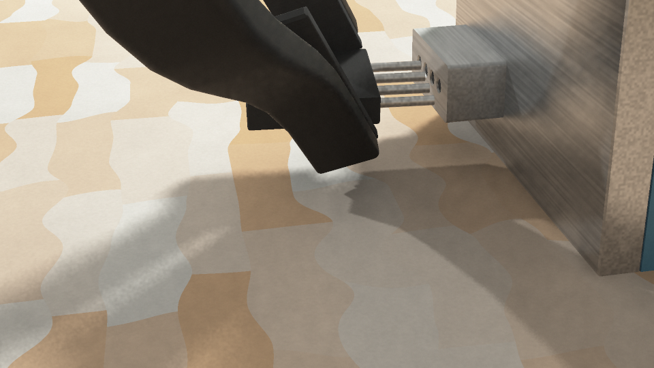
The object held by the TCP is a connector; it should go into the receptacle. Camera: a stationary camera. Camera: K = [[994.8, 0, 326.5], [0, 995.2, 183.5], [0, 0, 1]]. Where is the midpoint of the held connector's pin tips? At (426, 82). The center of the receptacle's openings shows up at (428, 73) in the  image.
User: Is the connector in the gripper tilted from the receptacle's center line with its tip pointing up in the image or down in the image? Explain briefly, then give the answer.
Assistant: Tip at (426, 82)
10 mm back along its center line: (379, 84)
If it were straight, that would be at (380, 86)
The difference has a component of 1.8 px up in the image
At about 4.85 px/mm, that's 1.8 / 4.85 = 0.4 mm
Its tail end leans asin(0.4 / 10) = 2° that way, so its tip points down in the image
Answer: Down
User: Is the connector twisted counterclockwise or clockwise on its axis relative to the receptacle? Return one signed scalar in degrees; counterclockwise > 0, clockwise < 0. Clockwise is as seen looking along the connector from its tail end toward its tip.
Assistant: -9
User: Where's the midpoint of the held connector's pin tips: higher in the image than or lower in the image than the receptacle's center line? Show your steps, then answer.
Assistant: Tip at (426, 82), receptacle at (428, 73)
Gap along the axis ≈ 2.3 mm
Pushed straight in, it lands at (437, 81)
Its miss has a component of 8.2 px down in the image
Scale that way ≈ 4.75 px/mm
Offset = 8.2 / 4.75 = 1.7 mm
Answer: Lower
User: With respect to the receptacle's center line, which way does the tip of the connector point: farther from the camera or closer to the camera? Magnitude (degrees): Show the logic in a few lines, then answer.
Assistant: Tip at (426, 82)
10 mm back along its center line: (379, 84)
If it were straight, that would be at (380, 86)
The difference has a component of 0.8 px farther from the camera
At about 1.03 px/mm, that's 0.8 / 1.03 = 0.8 mm
Its tail end leans asin(0.8 / 10) = 5° that way, so its tip points closer to the camera
Answer: 5 degrees closer
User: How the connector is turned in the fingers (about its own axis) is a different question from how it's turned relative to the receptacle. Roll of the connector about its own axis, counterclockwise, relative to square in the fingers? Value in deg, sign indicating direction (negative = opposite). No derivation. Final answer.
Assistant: 24
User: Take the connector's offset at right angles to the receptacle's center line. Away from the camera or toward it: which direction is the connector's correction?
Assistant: Away from the camera.
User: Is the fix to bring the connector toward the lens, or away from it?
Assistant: Away from the lens, 6.4 mm.
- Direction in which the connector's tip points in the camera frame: [0.99, -0.06, 0.08]
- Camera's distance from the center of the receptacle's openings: 21.6 cm
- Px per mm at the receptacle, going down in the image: 4.7
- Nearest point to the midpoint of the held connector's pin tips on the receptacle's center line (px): (418, 74)
